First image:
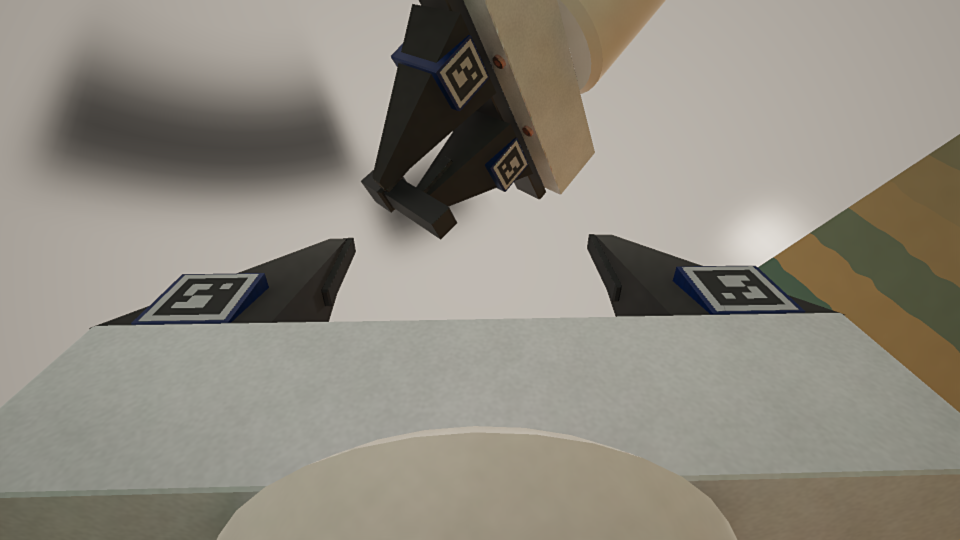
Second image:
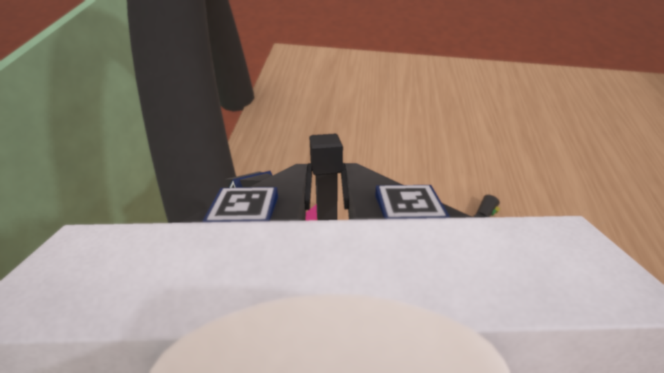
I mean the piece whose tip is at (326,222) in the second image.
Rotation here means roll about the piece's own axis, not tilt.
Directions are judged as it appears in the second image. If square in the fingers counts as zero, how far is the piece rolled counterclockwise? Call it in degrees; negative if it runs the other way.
8

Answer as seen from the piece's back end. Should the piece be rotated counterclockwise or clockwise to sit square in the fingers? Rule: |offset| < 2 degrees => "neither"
clockwise

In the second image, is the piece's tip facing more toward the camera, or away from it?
away

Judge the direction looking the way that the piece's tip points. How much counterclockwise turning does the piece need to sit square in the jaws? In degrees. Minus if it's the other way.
-8
